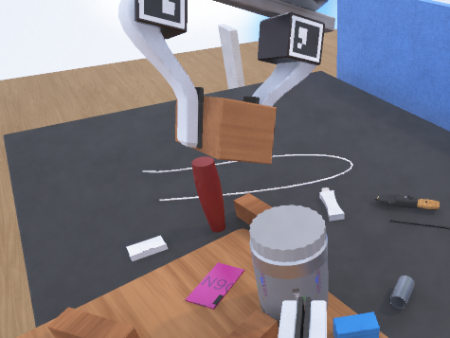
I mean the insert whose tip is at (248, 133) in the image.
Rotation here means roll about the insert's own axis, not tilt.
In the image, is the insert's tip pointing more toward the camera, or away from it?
toward
